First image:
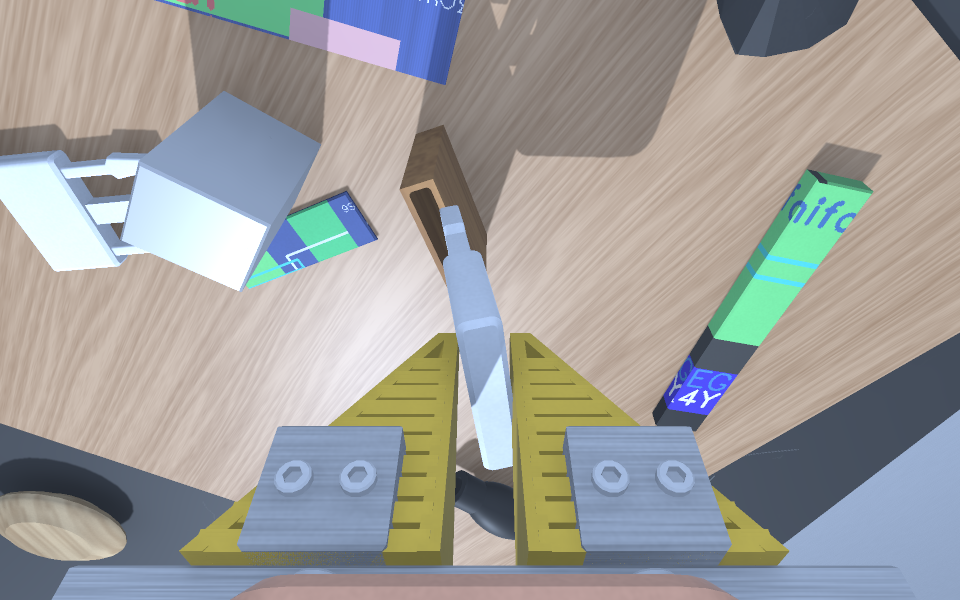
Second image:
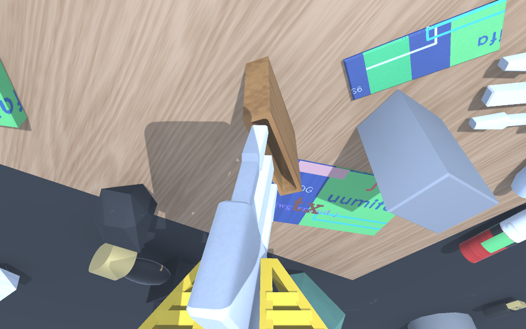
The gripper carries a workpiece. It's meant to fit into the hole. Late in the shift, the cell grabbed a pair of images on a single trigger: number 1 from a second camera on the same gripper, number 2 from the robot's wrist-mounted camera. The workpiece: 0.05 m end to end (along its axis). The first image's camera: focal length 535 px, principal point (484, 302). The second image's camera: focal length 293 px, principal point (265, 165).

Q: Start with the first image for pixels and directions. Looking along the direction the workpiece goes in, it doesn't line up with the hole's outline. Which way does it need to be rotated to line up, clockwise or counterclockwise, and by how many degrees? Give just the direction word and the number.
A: counterclockwise 12

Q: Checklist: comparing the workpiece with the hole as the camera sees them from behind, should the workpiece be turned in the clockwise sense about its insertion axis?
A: No

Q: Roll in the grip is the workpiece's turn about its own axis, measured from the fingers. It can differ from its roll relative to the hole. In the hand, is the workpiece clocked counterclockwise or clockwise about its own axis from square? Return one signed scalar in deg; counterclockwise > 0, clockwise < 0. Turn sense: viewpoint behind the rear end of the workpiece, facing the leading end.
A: +7

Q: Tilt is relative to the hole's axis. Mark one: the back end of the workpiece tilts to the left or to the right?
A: right

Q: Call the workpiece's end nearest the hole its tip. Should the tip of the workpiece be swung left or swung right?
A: It should be swung right.

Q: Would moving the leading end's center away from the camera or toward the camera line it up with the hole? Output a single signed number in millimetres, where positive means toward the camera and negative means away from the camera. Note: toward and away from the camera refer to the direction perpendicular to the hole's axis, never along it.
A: +1.5

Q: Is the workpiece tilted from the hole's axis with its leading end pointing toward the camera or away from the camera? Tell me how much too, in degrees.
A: Away, 5°

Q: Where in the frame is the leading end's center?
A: (458, 260)

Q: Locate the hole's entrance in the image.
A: (445, 248)

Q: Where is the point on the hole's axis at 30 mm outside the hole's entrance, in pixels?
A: (435, 329)

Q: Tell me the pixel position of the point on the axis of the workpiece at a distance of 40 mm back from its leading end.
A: (484, 368)

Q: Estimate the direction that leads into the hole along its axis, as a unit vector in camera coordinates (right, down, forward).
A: [0.01, -0.63, 0.78]

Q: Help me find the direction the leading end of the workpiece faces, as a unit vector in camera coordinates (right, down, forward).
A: [-0.16, -0.57, 0.81]

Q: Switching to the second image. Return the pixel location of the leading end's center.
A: (266, 161)

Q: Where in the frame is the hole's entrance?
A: (276, 160)

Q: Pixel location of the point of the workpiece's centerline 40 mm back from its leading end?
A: (238, 292)

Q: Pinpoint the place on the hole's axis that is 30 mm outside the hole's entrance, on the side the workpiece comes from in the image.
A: (280, 244)

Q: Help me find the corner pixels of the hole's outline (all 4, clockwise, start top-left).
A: (249, 122), (267, 117), (297, 189), (283, 192)

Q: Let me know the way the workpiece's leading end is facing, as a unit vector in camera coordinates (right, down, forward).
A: [0.16, -0.76, 0.63]

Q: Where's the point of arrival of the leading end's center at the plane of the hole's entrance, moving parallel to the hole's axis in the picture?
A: (266, 155)

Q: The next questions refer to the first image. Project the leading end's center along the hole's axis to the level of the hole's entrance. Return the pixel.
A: (459, 255)
